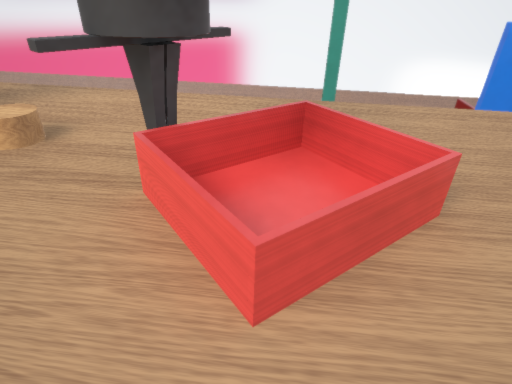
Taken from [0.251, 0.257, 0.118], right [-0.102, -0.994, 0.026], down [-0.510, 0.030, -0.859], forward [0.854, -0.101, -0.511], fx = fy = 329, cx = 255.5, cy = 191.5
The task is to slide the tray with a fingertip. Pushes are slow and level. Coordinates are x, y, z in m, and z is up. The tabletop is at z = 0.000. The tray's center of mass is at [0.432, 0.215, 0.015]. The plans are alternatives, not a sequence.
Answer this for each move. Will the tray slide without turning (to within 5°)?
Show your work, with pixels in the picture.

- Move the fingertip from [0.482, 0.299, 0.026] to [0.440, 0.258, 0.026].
Center of mass: [287, 184]
Path: [163, 140] to [219, 164]
Looking along the push, its line passes 0.025 m right of the center of mass.
Pushing on the right turns it counterclockwise.
Answer: No.

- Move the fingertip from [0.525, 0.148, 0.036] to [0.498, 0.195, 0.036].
Center of mass: [287, 184]
Path: [345, 109] to [299, 119]
Looking along the push, its line passes 0.047 m right of the center of mass.
Pushing on the right turns it counterclockwise.
Answer: No.

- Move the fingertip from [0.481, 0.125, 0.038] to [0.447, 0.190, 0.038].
Center of mass: [287, 184]
Path: [394, 122] to [324, 140]
Looking along the push, its line passes 0.001 m right of the center of mass.
That leaves almost no lever to turn it.
Answer: Yes.

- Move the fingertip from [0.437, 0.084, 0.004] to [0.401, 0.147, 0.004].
Center of mass: [287, 184]
Path: [466, 188] to [407, 222]
Looking along the push, its line passes 0.061 m left of the center of mass.
Pushing on the left turns it clockwise.
Answer: No.

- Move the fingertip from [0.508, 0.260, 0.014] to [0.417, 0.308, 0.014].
Center of mass: [287, 184]
Path: [217, 141] to [133, 202]
Looking along the push, its line passes 0.075 m right of the center of mass.
Pushing on the right turns it counterclockwise.
Answer: No.

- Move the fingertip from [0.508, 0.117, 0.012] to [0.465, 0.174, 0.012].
Center of mass: [287, 184]
Path: [381, 141] to [333, 164]
Looking along the push, its line passes 0.001 m right of the center of mass.
That leaves almost no lever to turn it.
Answer: Yes.
